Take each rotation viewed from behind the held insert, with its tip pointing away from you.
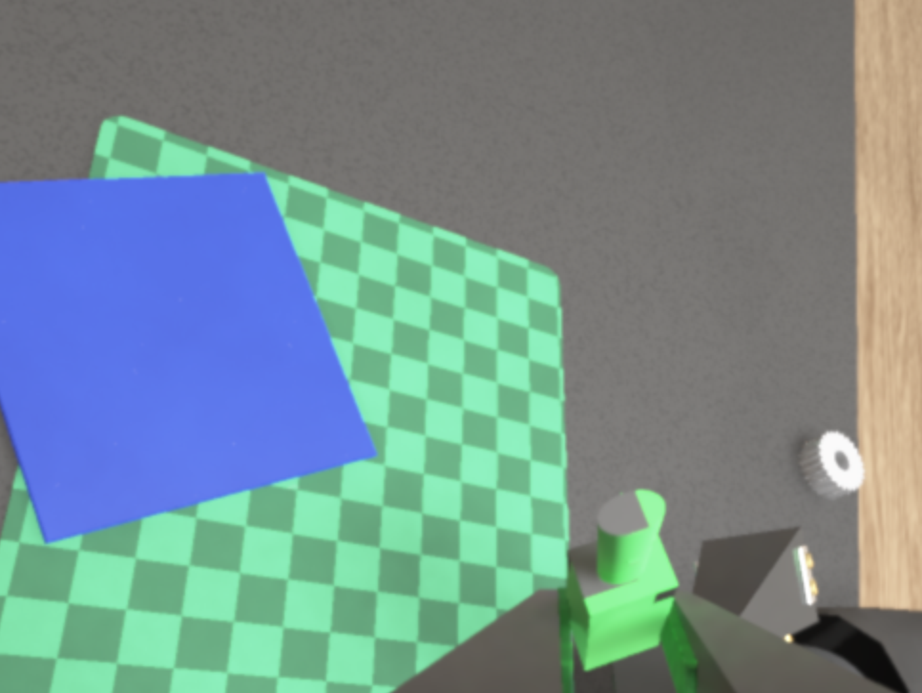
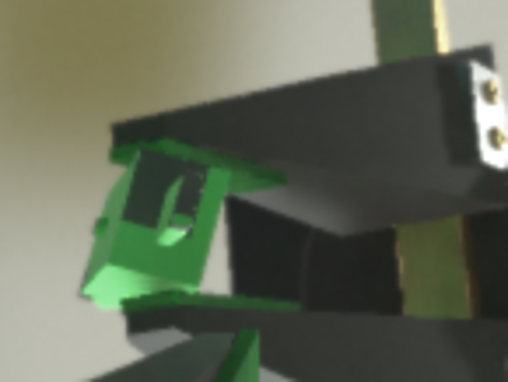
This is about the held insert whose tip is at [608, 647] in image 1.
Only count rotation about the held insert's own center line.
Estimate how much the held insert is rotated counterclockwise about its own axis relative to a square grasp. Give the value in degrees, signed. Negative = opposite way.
+20
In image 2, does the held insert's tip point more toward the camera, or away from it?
toward
